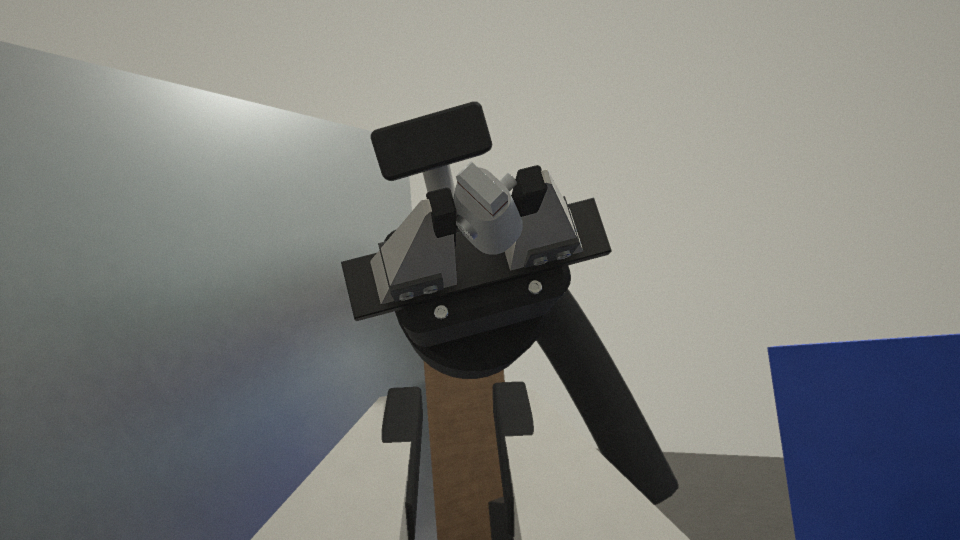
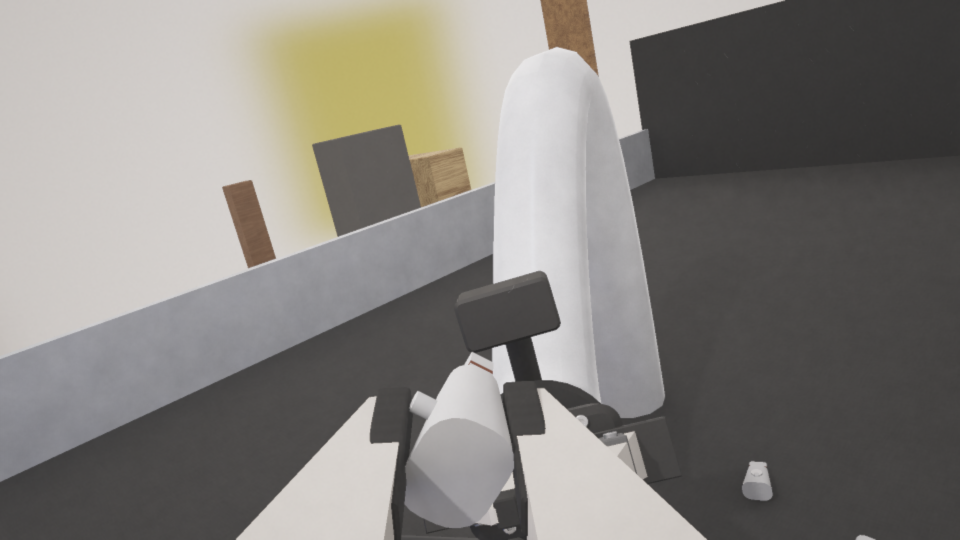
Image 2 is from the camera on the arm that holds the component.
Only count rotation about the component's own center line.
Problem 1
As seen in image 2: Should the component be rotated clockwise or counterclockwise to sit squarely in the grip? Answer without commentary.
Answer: counterclockwise
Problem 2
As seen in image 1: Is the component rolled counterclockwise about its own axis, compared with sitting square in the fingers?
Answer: yes
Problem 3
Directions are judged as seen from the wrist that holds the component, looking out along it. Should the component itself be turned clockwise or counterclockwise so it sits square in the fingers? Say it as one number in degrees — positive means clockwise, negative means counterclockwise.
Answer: -30
